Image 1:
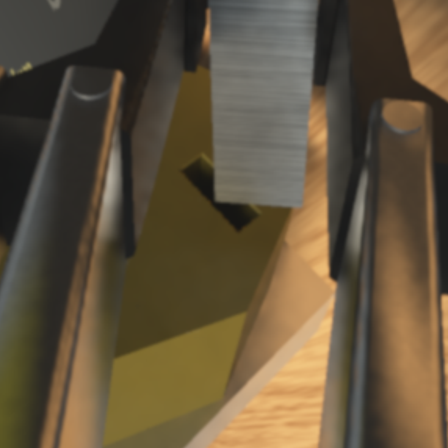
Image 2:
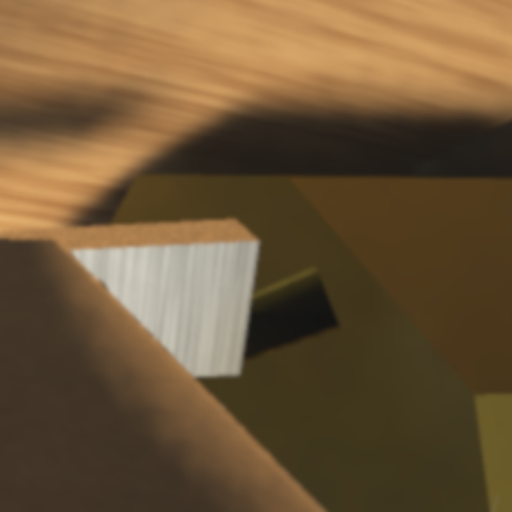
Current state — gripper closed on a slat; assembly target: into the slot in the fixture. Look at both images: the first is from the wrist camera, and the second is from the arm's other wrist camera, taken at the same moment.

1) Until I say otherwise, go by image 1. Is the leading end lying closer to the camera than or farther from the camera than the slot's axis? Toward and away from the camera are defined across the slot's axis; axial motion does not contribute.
closer
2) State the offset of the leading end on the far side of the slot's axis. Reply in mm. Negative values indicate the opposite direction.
-7.0
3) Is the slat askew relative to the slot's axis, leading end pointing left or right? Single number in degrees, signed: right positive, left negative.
8
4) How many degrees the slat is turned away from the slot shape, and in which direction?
40° counterclockwise
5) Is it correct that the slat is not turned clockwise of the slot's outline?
Yes
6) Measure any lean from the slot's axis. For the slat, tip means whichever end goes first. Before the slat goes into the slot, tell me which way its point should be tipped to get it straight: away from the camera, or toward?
Away
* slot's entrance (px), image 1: (219, 191)
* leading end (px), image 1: (259, 195)
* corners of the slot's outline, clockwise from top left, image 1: (180, 169), (201, 154), (259, 213), (238, 230)
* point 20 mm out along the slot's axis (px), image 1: (227, 143)
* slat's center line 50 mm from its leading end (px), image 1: (263, 16)
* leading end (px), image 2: (239, 297)
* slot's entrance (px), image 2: (271, 318)
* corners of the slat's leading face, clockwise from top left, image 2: (236, 219), (261, 240), (241, 374), (219, 348)
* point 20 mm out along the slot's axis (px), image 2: (139, 321)
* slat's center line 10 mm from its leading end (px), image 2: (160, 301)
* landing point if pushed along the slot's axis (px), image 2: (332, 295)
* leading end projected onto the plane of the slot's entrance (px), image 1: (252, 225)
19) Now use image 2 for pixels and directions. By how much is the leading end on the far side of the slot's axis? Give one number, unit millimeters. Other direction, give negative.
-11.3
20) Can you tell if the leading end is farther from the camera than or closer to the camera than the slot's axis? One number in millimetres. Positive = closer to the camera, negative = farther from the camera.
11.3
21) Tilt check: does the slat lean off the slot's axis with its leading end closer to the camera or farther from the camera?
closer
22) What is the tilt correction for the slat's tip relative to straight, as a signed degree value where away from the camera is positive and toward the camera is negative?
+10°
